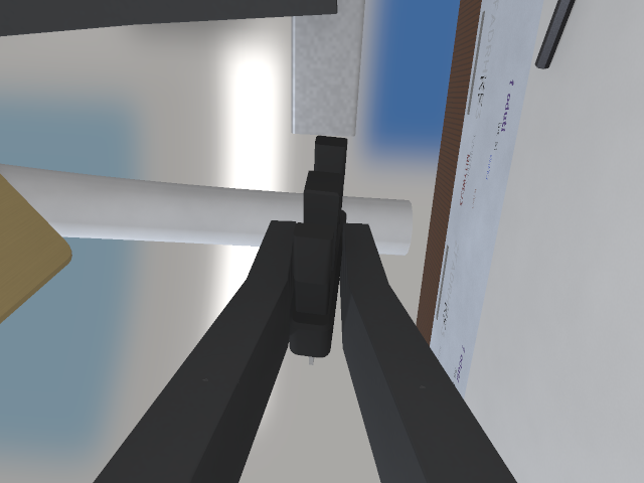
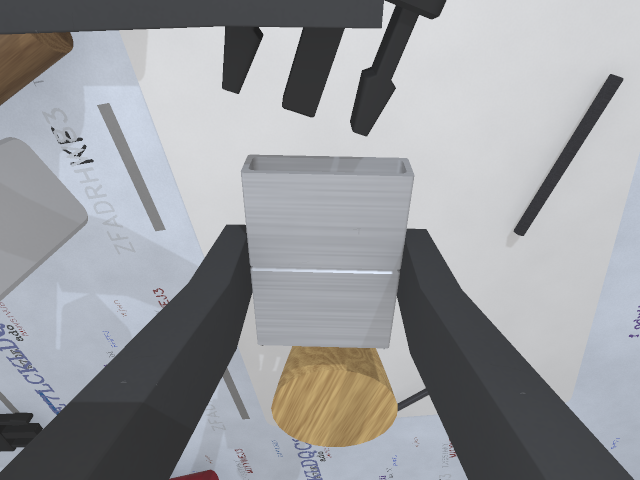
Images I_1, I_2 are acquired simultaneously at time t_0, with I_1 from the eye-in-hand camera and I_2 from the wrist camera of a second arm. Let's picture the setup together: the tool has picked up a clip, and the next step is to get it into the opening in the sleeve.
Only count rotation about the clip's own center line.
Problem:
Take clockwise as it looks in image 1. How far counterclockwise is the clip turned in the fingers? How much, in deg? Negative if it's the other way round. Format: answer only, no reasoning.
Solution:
-6.0
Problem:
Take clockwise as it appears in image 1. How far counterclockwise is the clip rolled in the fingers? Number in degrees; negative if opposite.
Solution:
-6.0
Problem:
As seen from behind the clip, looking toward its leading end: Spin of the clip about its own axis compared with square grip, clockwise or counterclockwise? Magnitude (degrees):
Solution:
counterclockwise, 6.0°
